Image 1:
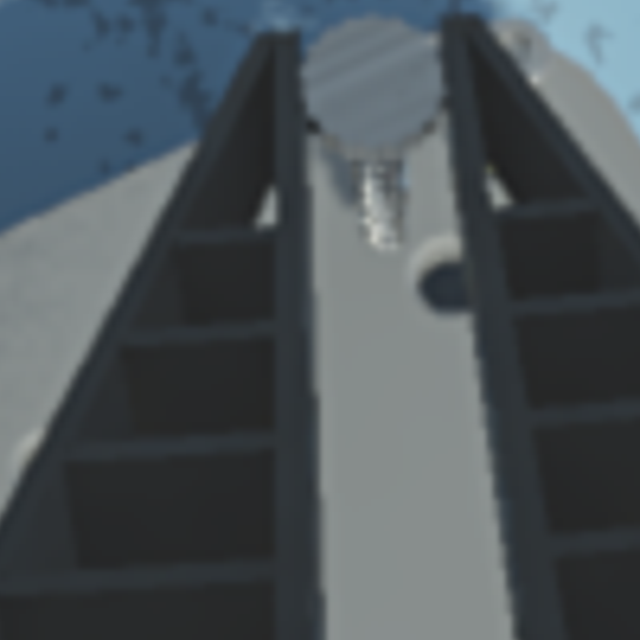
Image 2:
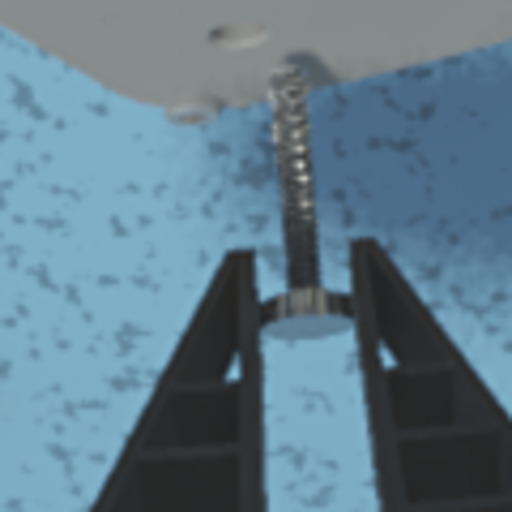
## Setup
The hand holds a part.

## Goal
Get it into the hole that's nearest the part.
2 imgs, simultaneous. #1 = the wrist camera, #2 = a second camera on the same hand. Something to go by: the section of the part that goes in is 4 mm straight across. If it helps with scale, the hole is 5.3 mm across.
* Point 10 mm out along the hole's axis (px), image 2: x=247, y=127
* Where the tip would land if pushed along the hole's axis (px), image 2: x=284, y=44
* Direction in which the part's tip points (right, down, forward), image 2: [-0.08, -0.91, 0.40]
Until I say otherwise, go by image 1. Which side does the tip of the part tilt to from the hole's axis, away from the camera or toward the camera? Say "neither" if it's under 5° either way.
neither
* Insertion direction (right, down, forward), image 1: [0.05, 0.54, 0.84]
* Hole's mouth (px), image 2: x=239, y=36
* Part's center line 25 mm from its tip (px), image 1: x=373, y=95
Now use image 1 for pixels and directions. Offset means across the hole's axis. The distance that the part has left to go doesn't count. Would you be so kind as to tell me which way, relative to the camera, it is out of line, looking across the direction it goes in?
Away from the camera
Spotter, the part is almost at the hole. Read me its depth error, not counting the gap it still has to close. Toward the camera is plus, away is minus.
-3.4 mm
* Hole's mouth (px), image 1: x=450, y=275
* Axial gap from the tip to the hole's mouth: 3.3 mm
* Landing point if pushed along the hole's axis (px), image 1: x=386, y=240
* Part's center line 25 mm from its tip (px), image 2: x=306, y=305
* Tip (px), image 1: x=384, y=224
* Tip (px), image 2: x=287, y=73
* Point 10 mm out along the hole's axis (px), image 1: x=446, y=227
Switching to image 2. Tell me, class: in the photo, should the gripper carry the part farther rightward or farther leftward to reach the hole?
It should carry it farther leftward.
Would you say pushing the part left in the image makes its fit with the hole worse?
No
